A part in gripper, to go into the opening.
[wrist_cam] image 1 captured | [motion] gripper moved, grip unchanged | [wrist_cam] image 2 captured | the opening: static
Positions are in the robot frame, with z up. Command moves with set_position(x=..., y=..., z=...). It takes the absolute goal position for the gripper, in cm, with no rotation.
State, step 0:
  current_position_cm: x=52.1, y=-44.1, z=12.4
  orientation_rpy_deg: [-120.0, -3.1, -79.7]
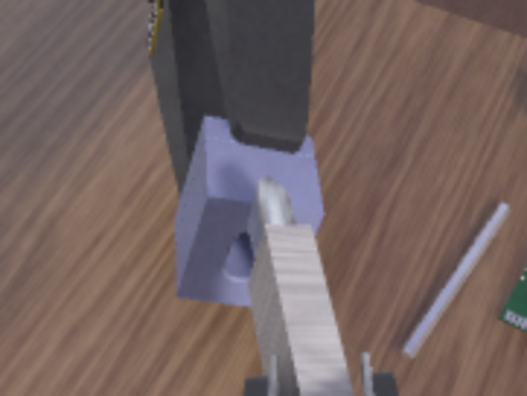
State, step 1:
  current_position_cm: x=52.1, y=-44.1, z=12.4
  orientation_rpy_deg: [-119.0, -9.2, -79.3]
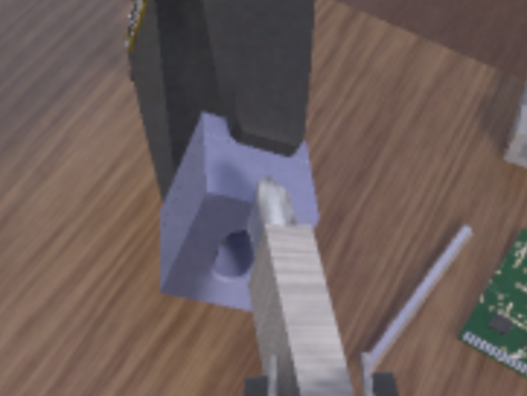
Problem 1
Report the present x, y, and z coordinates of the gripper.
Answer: x=52.1, y=-44.1, z=12.4
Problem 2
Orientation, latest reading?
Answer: [-119.0, -9.2, -79.3]
